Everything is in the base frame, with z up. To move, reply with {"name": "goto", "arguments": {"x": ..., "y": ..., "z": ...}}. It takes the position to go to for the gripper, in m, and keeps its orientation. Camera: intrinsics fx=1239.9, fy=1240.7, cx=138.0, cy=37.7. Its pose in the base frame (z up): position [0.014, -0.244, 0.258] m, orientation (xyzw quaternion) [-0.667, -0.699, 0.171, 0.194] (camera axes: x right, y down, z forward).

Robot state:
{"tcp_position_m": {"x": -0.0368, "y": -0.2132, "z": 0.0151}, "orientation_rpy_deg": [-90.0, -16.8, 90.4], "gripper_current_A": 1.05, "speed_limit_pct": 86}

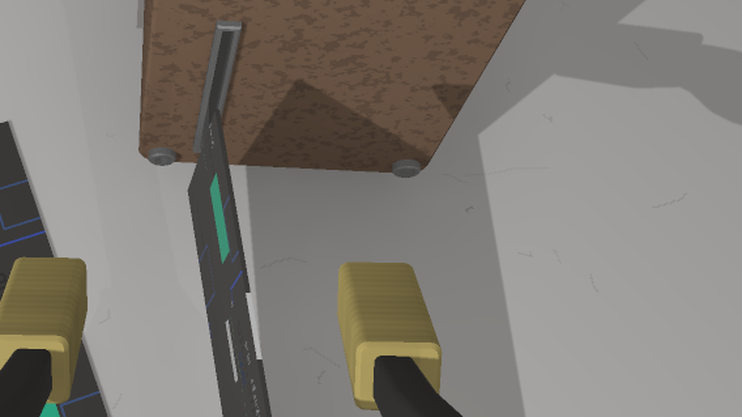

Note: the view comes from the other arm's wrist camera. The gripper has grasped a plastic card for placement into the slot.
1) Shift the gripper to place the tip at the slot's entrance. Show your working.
Now at {"x": -0.0368, "y": -0.2132, "z": 0.0151}
Move by {"x": -0.0130, "y": 0.0026, "z": 0.0006}
x: -0.0368 - 0.0130 = -0.0498
y: -0.2132 + 0.0026 = -0.2106
z: 0.0151 + 0.0006 = 0.0157
So: {"name": "goto", "arguments": {"x": -0.0498, "y": -0.2106, "z": 0.0157}}

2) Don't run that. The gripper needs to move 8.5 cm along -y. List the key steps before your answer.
Now at {"x": -0.0368, "y": -0.2132, "z": 0.0151}
Move by {"x": 0.0000, "y": -0.0850, "z": 0.0000}
x: -0.0368 + 0.0000 = -0.0368
y: -0.2132 - 0.0850 = -0.2982
z: 0.0151 + 0.0000 = 0.0151
So: {"name": "goto", "arguments": {"x": -0.0368, "y": -0.2982, "z": 0.0151}}
